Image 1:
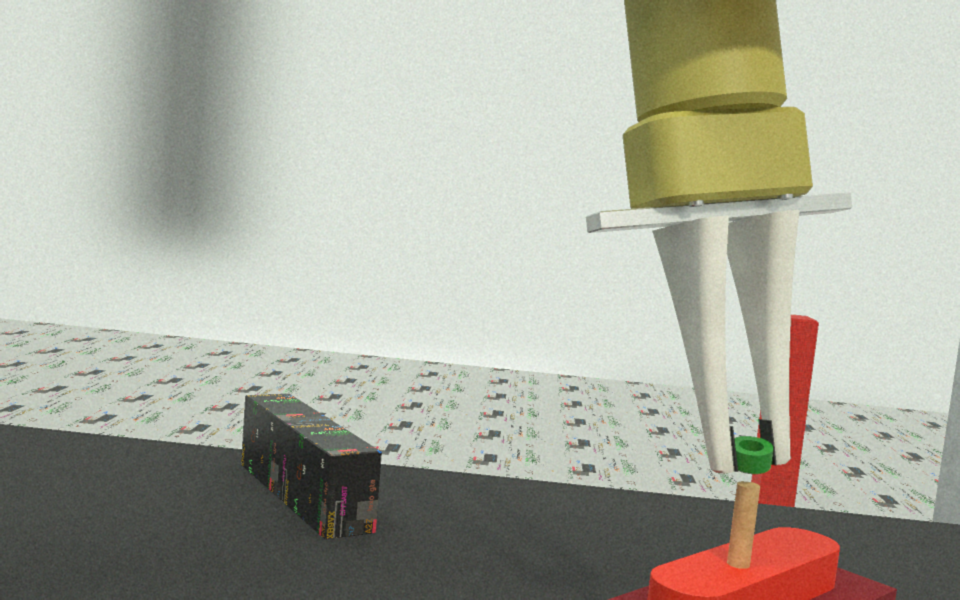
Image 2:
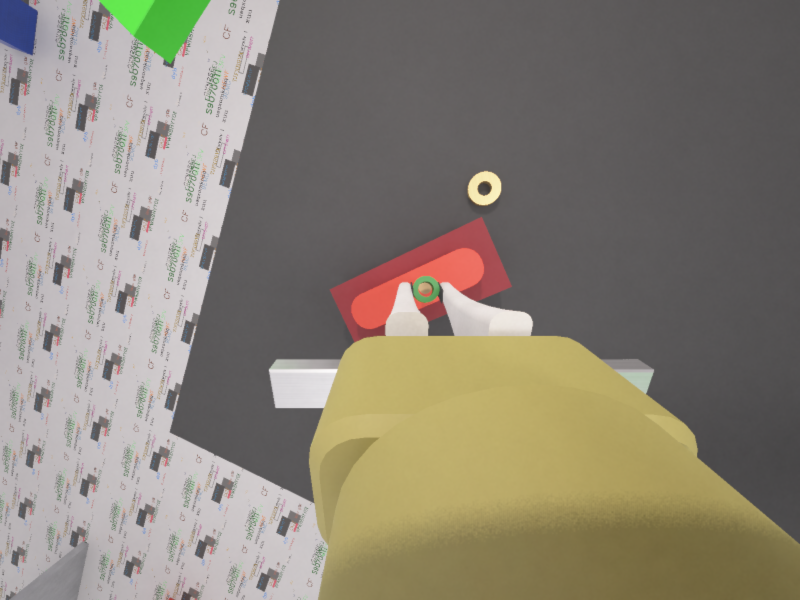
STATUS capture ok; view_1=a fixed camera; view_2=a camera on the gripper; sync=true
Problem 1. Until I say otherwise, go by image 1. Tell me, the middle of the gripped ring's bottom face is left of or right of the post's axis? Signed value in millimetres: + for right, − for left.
-0.6
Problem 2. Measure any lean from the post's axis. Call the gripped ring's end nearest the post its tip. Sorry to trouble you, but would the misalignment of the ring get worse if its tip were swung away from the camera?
Yes
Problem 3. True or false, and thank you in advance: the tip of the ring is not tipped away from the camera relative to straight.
False
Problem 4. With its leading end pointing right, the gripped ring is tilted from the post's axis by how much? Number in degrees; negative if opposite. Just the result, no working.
1
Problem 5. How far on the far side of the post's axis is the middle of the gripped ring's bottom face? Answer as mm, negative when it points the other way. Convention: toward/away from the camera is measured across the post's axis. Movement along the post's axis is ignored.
0.7
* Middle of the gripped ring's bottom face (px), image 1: [749, 464]
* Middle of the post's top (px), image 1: [748, 484]
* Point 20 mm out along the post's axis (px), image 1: [755, 428]
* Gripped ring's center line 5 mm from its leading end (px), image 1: [750, 451]
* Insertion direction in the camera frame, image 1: [-0.09, 0.99, 0.12]
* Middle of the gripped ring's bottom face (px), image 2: [424, 290]
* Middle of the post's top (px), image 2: [425, 287]
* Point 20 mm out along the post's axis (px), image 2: [423, 290]
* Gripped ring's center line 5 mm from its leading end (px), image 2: [425, 289]
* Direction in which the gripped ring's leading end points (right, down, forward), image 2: [0.01, 0.05, 1.00]
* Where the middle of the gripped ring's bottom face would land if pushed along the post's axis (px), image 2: [425, 288]
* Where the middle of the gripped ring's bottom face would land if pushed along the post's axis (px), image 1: [746, 483]
